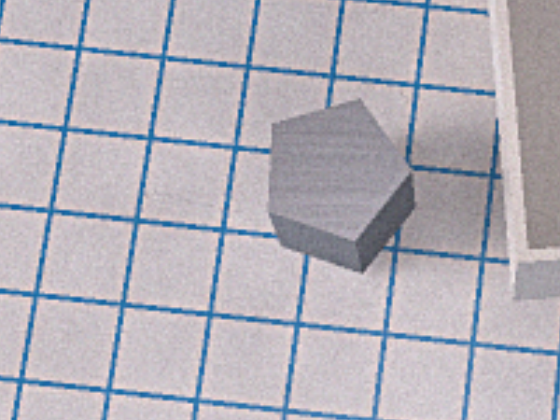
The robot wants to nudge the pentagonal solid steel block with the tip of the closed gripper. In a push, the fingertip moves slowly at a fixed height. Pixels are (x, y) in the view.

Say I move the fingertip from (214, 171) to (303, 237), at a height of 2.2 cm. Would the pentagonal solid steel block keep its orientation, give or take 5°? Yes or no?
No
